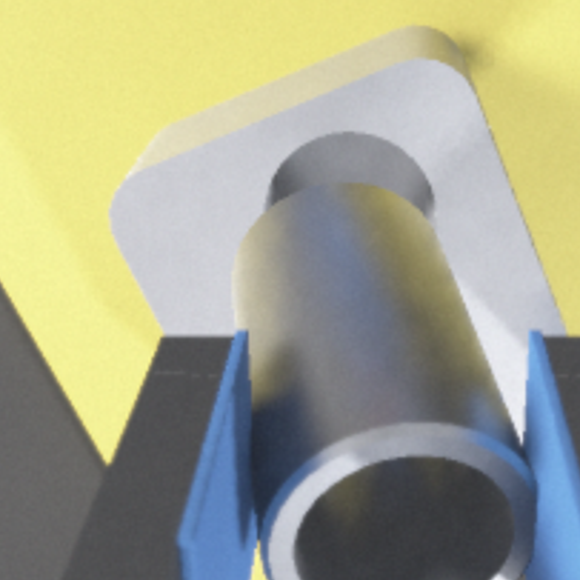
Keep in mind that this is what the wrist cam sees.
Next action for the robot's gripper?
Swing the held object's rear end 10 degrees left and 9 degrees toward the camera, pivoting on its tip. Move the held object 0.6 mm right and 5.3 mm away from the camera. Then guide it straight in.
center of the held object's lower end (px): (339, 280)
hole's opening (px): (350, 217)
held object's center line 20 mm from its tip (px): (363, 377)
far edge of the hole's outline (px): (342, 296)
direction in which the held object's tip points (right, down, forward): [-0.16, -0.56, 0.81]
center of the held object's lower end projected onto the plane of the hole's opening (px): (349, 181)
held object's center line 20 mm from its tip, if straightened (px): (332, 350)
